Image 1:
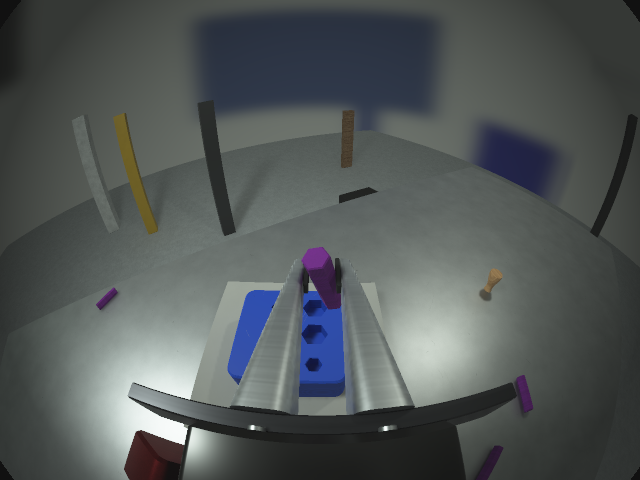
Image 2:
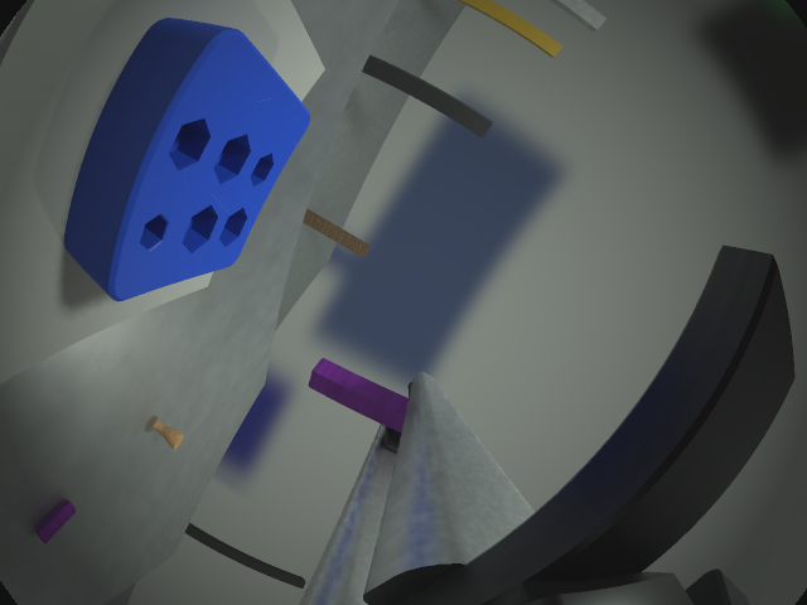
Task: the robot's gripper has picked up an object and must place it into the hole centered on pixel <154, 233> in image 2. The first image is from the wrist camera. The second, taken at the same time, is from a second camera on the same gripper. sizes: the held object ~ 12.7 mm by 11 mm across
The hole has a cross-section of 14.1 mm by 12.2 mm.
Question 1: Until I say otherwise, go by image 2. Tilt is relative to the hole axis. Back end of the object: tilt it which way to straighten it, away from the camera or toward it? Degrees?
Away from the camera, 20°
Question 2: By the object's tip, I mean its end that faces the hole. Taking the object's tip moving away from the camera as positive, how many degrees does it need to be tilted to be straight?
-20°
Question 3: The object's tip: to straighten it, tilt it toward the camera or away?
Toward, by 20°.
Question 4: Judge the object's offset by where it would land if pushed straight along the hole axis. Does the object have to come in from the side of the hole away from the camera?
Yes
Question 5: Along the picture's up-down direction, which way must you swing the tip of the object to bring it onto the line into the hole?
Upward
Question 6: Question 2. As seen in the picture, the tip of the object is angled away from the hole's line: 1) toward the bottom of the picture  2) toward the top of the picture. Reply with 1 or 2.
1
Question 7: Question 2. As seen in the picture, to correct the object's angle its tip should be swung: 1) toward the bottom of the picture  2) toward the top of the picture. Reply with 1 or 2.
2
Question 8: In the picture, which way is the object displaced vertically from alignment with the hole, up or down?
Down
